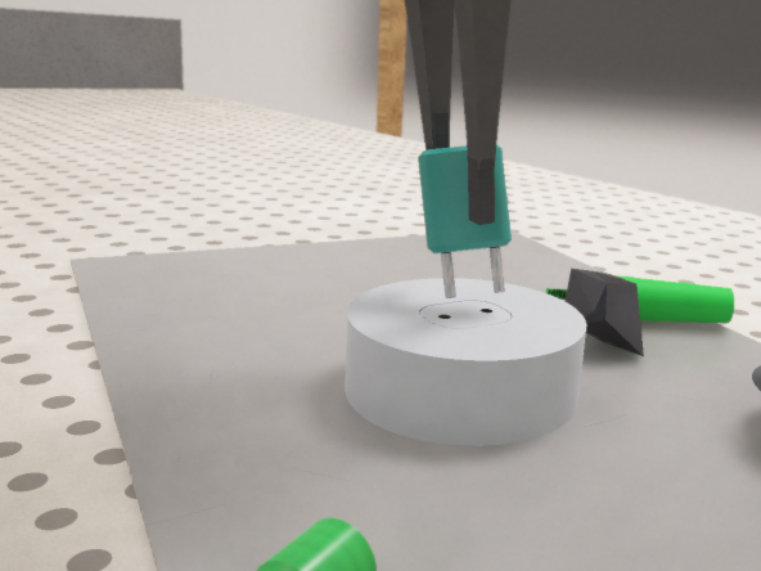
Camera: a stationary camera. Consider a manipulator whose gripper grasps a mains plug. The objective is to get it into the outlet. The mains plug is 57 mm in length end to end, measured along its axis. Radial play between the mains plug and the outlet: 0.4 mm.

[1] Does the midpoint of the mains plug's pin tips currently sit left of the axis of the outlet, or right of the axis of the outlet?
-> right
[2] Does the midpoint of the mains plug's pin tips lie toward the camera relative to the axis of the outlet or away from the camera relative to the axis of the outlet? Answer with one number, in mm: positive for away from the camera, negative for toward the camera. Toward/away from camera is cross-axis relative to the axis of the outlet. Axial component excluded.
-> +2.0
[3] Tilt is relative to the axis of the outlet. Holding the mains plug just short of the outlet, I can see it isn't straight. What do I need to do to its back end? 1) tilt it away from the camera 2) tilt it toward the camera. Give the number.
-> 2
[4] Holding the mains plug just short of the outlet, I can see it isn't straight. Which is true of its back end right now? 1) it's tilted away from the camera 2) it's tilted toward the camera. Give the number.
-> 1
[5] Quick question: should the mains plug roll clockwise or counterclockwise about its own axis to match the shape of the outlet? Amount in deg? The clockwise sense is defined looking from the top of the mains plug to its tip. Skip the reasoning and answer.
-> 32 deg counterclockwise
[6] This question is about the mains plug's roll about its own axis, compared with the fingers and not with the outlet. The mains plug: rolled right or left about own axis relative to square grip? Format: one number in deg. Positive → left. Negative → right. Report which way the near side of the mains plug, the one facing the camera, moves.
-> +32
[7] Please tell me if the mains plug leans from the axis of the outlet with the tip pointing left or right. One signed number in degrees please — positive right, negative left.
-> +10
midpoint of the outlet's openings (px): [465, 313]
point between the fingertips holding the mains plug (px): [459, 211]
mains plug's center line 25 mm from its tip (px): [468, 231]
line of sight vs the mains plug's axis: 90 deg
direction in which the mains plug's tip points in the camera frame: [0.11, 0.99, -0.02]
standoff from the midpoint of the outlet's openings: 7.0 mm
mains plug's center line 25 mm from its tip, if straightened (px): [479, 232]
